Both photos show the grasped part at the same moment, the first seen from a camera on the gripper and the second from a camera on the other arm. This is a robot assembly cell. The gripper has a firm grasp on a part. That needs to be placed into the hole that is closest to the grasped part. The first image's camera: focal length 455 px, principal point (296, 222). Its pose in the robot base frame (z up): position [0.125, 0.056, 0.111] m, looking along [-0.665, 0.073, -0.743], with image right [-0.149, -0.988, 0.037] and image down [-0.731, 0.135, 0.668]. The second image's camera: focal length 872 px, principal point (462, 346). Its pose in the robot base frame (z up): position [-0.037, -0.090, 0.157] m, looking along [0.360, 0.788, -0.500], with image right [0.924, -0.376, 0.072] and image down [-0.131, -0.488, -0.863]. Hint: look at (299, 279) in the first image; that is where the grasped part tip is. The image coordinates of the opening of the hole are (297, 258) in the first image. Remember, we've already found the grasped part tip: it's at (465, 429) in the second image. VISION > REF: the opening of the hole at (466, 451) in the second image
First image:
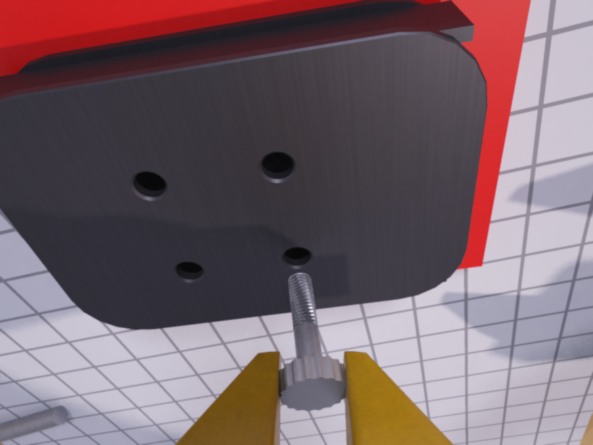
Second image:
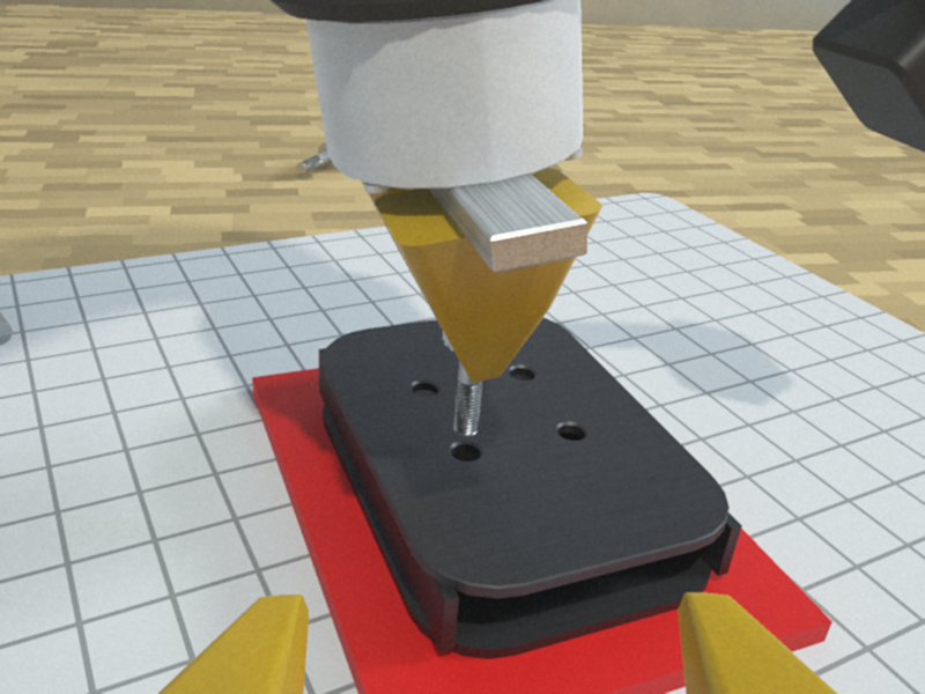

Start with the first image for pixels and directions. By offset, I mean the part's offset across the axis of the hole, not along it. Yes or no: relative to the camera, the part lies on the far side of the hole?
Yes
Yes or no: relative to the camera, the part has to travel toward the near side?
Yes
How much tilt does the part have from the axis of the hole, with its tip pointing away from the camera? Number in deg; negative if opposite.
-0.9
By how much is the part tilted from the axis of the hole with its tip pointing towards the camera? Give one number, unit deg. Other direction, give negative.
0.9
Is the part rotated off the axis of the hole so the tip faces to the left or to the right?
left
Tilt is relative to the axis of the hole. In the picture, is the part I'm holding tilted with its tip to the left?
Yes
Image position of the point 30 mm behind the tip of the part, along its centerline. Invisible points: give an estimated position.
(313, 391)
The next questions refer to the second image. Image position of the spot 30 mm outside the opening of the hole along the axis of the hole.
(475, 345)
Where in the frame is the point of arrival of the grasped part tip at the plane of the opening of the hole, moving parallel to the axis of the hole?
(463, 452)
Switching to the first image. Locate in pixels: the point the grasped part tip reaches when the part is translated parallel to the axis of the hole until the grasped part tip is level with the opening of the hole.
(298, 260)
